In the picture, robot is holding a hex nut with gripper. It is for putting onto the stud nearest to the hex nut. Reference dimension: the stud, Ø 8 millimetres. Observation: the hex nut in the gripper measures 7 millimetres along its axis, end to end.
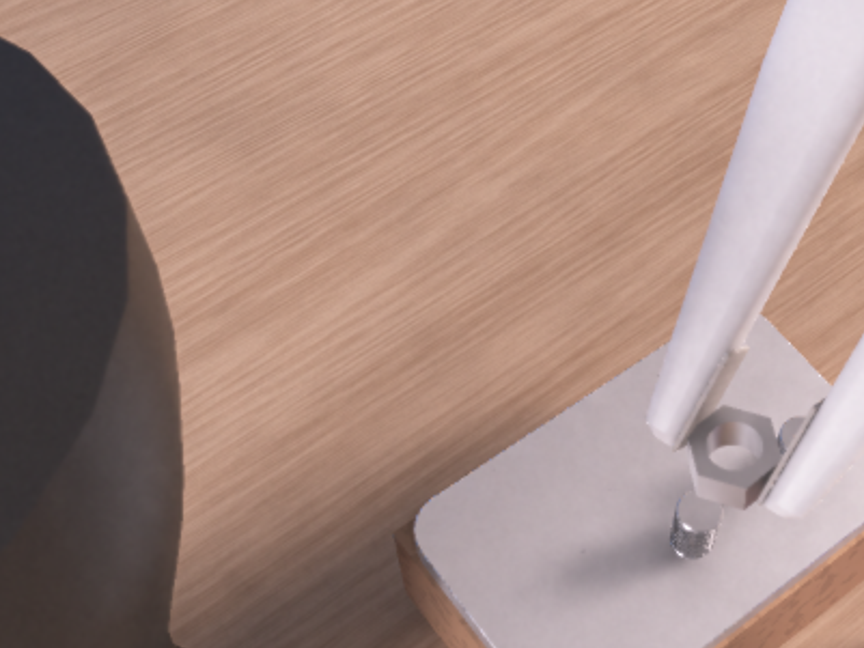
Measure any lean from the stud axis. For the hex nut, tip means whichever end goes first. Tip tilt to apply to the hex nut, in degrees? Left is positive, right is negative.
+6°
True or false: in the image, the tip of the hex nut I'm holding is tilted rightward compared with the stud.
True
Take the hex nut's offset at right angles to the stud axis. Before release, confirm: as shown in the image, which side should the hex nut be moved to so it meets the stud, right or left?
Left
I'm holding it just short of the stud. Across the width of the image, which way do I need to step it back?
To the left.
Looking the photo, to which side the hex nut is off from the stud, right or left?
Right
